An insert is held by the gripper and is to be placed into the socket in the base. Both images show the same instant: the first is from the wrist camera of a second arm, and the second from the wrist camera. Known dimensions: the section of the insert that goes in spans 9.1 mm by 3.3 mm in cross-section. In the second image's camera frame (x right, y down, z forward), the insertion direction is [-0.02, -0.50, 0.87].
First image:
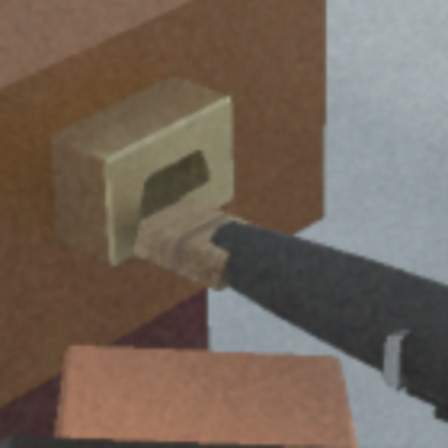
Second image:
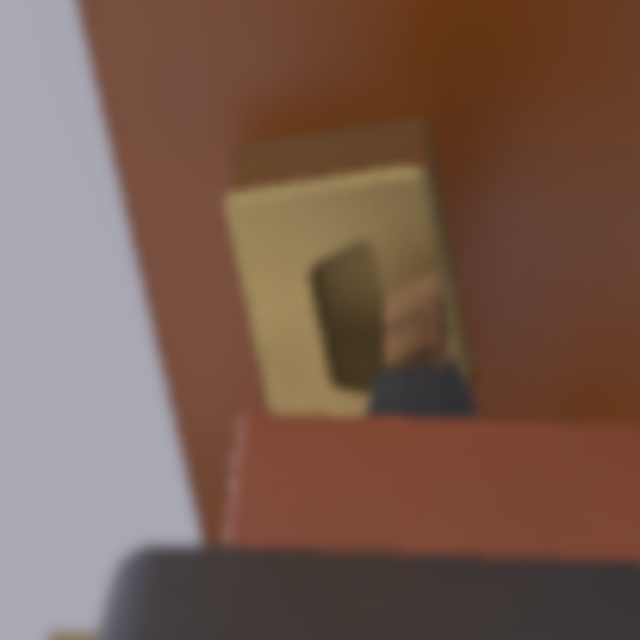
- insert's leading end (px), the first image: (163, 223)
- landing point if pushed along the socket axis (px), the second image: (421, 346)
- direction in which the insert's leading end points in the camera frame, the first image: [-0.78, -0.37, 0.50]
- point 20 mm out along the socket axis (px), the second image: (341, 491)
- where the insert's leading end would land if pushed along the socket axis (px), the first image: (161, 222)
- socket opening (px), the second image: (353, 323)
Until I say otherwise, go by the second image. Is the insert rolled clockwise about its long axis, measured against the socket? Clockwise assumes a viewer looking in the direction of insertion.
yes
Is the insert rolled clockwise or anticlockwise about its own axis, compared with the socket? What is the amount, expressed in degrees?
clockwise, 4 degrees
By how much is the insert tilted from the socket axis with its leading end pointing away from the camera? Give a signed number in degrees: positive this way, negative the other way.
3
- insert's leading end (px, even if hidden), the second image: (421, 348)
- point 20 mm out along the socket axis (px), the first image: (340, 251)
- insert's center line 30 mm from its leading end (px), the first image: (427, 335)
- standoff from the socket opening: 0 mm
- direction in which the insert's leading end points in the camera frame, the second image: [-0.03, -0.45, 0.89]
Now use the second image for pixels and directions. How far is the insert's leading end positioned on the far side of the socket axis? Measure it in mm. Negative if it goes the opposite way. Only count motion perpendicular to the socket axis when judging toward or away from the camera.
1
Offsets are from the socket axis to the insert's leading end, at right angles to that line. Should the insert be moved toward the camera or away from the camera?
toward the camera
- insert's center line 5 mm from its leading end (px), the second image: (421, 383)
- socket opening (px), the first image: (174, 181)
